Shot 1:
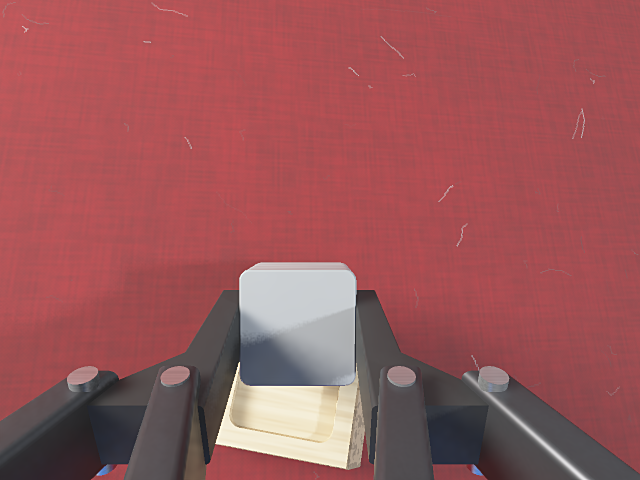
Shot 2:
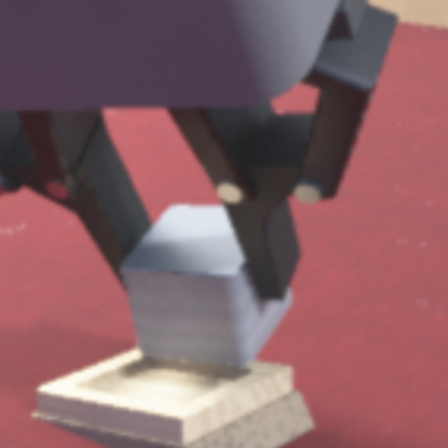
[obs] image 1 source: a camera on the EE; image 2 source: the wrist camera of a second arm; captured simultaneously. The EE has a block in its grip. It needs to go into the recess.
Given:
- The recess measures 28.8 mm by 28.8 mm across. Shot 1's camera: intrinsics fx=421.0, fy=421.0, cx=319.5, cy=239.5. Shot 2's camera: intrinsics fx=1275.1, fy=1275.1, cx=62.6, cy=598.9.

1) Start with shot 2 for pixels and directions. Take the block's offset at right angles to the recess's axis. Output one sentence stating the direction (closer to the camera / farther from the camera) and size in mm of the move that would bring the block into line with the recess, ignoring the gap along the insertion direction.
Move it 15 mm closer to the camera.
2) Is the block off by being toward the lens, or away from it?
Away from the lens, 15 mm.
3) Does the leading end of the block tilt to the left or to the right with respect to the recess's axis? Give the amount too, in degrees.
Right, 8 degrees
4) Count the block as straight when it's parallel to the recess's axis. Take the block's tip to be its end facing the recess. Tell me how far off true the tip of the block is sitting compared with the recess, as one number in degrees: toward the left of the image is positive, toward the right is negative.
-8°
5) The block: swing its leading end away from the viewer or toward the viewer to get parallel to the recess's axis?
Toward
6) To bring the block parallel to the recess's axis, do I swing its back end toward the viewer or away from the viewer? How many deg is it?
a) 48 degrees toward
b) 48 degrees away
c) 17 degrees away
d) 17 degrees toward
c
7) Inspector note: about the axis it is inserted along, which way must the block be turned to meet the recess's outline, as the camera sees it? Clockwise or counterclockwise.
clockwise
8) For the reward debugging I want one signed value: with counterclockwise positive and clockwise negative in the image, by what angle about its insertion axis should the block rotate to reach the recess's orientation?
-10°
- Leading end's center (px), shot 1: [301, 310]
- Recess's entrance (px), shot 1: [288, 379]
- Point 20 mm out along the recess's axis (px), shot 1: [282, 381]
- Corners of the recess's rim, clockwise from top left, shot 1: [249, 319], [347, 337], [330, 445], [226, 425]
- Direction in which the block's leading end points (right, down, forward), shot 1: [-0.01, -0.03, 1.00]
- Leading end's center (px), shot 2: [216, 327]
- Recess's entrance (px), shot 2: [164, 378]
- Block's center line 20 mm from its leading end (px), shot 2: [202, 245]
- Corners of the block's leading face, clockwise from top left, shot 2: [186, 291], [295, 298], [248, 368], [136, 356]
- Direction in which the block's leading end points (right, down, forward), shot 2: [0.23, 0.71, 0.66]
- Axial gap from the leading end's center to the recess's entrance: 6 mm
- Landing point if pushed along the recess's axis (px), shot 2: [216, 355]
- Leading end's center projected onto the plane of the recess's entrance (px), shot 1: [301, 312]
